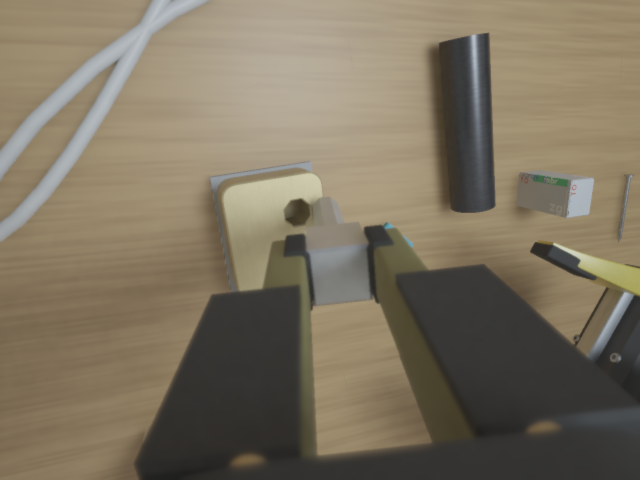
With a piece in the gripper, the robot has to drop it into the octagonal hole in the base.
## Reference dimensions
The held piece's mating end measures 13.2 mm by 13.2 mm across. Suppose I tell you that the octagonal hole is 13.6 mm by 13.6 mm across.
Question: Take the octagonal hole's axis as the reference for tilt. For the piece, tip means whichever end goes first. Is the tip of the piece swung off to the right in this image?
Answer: Yes.
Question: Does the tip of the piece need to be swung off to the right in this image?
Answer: No.
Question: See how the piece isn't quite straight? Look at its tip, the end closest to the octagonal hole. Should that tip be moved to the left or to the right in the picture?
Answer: Left
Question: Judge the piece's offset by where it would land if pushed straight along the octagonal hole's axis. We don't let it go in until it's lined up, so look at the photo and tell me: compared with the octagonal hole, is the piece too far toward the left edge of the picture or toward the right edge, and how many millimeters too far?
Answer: Toward the right edge, 14.5 mm
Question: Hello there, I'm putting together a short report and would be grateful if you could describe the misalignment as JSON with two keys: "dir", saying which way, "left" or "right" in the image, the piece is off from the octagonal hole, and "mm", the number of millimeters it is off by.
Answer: {"dir": "right", "mm": 14.5}
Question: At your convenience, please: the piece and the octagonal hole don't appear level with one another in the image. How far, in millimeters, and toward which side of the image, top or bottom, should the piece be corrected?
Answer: Toward the bottom, 1.3 mm
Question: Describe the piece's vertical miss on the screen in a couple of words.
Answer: Too far up
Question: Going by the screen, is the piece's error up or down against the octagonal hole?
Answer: The error is up on the screen.
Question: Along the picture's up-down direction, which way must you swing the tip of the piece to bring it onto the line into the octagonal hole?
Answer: Downward
